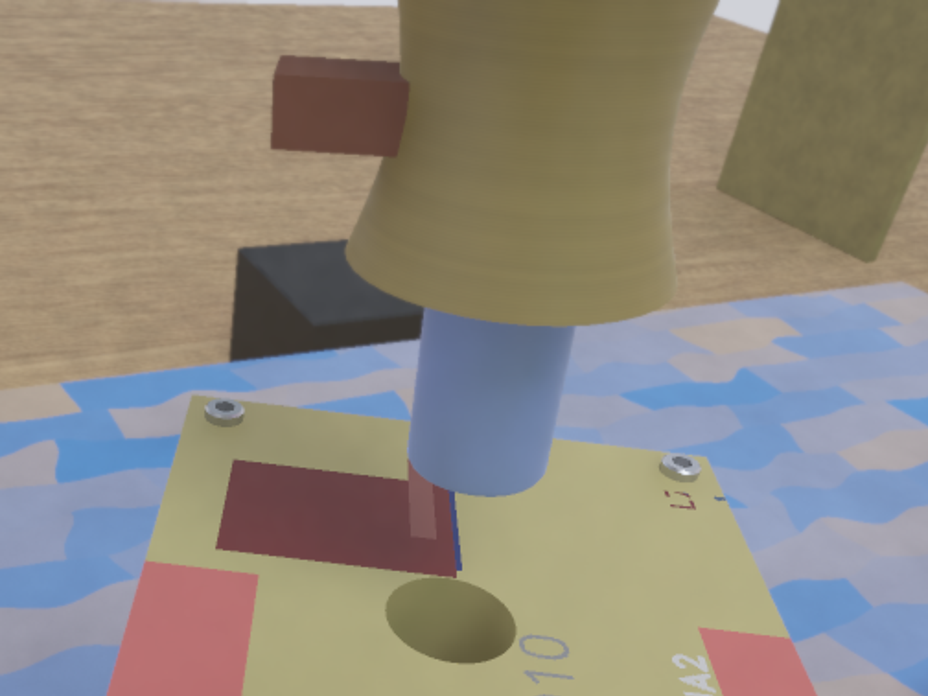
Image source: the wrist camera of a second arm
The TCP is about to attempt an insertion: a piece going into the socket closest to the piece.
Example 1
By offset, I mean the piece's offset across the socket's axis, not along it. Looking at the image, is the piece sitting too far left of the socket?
Yes
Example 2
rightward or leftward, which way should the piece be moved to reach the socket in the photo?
rightward
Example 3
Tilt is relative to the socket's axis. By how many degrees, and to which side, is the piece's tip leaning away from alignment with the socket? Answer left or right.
4 degrees, right
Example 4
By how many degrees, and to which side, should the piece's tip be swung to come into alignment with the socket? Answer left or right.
4 degrees, left
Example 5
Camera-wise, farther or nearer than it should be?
Farther
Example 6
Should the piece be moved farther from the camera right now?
No
